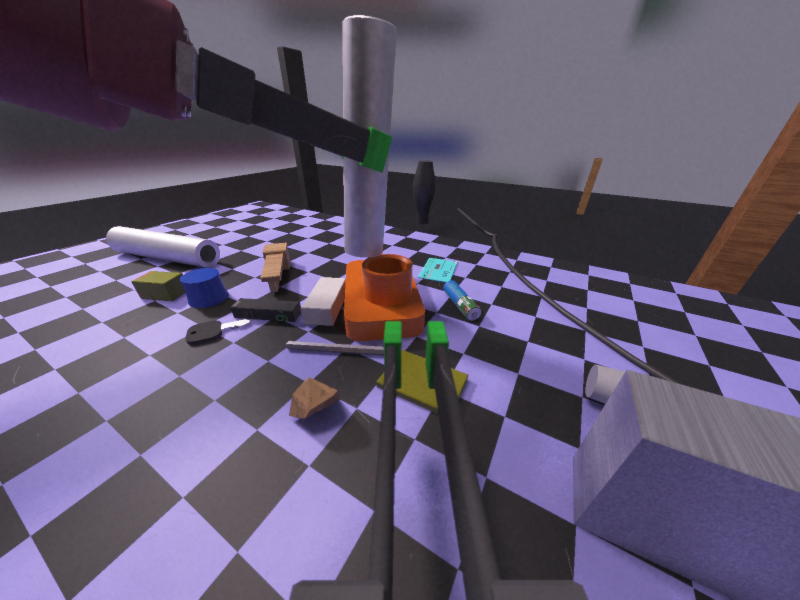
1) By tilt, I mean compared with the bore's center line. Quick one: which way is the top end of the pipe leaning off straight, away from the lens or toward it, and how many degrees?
Away from the lens, 2°

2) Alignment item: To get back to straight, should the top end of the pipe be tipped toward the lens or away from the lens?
The top end should be tipped 2° toward the lens.

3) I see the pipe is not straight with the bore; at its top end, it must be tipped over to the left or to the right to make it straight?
It must be tipped to the left.

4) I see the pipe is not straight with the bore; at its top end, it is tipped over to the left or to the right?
It is tipped to the right.

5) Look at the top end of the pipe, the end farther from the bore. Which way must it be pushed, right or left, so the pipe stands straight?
Left

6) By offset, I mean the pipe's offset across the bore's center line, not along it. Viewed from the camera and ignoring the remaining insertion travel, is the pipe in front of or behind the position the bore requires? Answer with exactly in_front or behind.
behind

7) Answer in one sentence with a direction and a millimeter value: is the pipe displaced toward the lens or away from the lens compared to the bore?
It is displaced 8.6 mm away from the lens.

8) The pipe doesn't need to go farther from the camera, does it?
No, it doesn't.

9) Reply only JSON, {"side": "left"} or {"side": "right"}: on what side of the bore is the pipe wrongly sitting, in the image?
{"side": "left"}
